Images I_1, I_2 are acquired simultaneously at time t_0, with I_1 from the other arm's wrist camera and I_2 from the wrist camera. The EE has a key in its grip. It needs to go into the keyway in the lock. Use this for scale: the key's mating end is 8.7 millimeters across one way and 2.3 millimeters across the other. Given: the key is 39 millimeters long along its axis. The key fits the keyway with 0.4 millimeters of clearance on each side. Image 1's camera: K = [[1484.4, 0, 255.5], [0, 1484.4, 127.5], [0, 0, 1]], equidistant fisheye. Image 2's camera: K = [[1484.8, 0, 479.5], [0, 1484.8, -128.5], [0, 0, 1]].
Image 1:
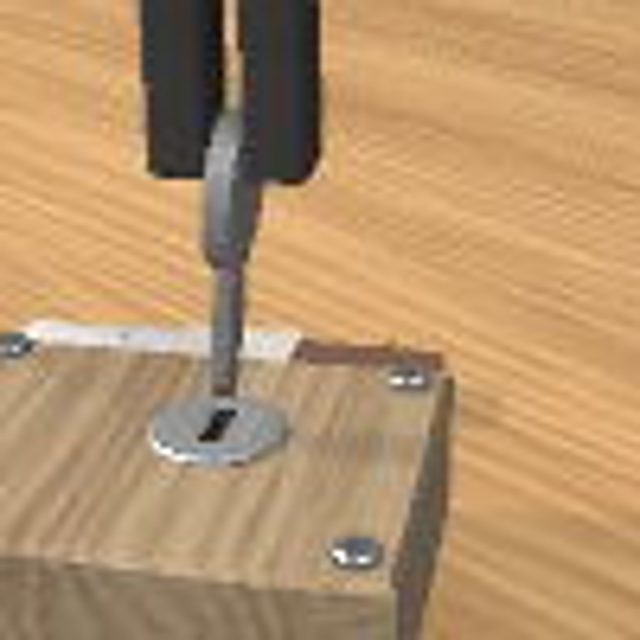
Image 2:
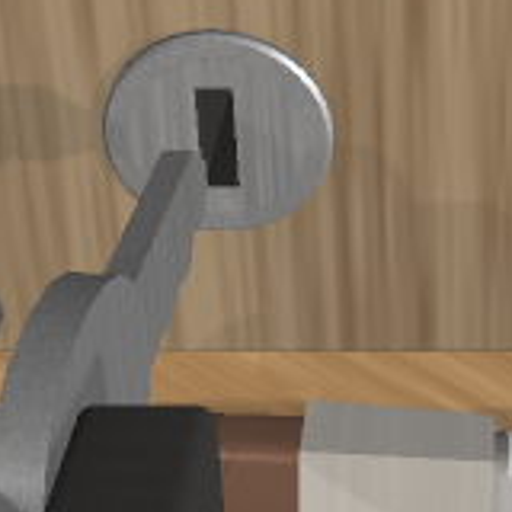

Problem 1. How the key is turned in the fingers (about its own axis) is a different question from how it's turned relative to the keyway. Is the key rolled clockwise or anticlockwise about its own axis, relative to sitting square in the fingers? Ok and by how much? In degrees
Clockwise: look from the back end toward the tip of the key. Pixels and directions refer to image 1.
0 degrees
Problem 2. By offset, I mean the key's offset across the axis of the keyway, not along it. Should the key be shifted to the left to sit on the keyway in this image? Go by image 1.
Yes
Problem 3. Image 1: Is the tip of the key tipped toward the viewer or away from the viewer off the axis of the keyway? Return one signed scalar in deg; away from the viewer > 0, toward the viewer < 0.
1
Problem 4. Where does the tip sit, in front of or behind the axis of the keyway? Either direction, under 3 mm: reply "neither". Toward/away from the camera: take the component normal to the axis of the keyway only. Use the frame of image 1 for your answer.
neither
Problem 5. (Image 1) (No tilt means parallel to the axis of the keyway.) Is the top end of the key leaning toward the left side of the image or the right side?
Right side
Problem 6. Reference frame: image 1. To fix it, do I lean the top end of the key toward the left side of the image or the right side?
Left side
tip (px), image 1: (226, 392)
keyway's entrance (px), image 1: (217, 425)
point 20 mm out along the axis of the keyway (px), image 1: (212, 287)
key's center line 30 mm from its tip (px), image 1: (235, 176)
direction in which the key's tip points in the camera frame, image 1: [-0.05, 0.95, 0.30]
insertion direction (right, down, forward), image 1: [0.03, 0.96, 0.29]
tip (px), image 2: (192, 175)
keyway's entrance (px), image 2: (217, 138)
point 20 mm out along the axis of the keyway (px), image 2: (170, 296)
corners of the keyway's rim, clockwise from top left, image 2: (194, 87), (232, 87), (239, 186), (202, 186)
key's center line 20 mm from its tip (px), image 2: (117, 349)
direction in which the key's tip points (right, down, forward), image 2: [0.07, -0.39, 0.92]
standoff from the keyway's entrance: 5 mm
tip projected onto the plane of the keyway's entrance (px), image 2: (202, 141)
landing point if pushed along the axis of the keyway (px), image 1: (227, 425)
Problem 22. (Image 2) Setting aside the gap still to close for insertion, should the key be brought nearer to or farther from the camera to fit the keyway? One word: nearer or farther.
nearer
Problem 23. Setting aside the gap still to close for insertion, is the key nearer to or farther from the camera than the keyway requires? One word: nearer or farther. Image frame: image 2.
farther
